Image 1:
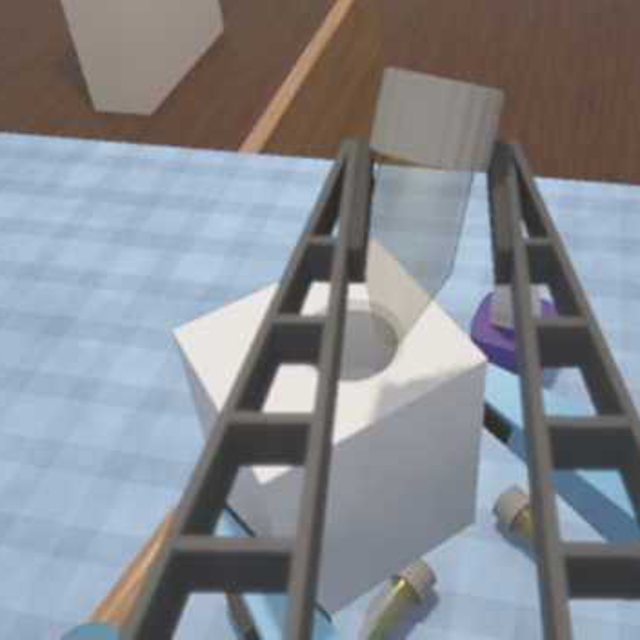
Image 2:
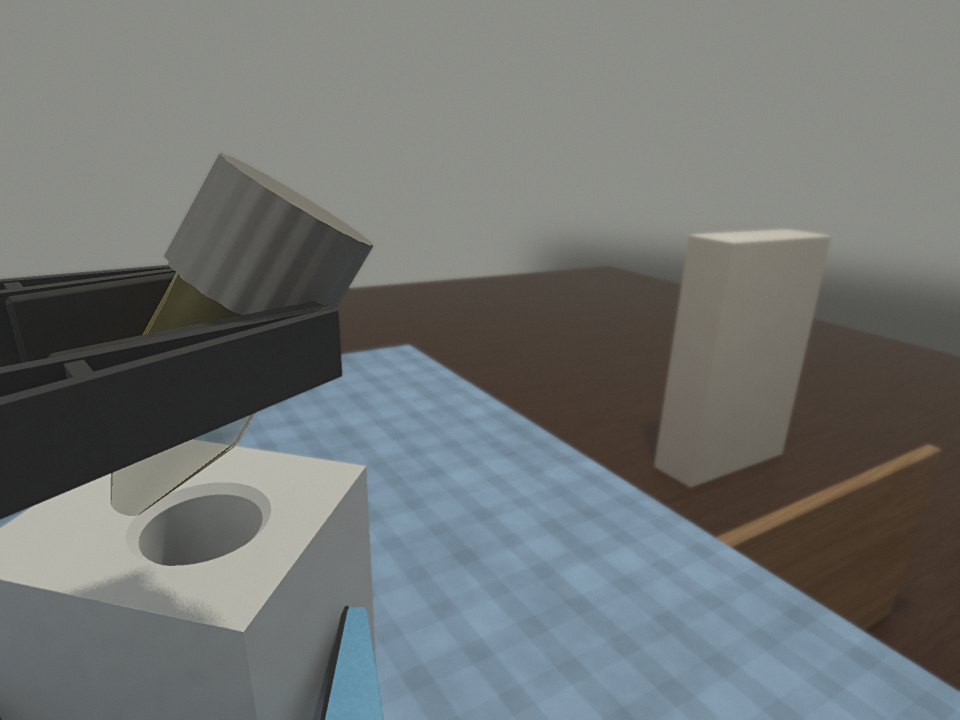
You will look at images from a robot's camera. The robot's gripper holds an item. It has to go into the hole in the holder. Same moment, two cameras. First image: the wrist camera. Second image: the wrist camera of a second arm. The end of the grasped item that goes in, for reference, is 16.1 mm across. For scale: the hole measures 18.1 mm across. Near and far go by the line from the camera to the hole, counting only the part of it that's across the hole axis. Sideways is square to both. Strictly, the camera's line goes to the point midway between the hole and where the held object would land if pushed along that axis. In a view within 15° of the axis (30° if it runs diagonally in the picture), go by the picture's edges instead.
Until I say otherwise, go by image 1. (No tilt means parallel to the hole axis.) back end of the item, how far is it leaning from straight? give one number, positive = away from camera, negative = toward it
+30°
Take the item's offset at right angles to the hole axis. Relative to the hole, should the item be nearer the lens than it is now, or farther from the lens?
Farther
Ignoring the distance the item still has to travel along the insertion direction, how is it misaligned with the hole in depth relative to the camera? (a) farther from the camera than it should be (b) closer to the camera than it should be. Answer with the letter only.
b
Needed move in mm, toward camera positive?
-11.6 mm
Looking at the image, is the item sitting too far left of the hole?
No
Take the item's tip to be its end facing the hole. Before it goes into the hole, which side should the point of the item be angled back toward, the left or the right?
It should be angled back toward the right.
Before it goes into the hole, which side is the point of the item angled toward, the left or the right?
It's angled toward the left.
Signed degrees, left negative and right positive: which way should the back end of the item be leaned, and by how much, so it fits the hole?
-15°
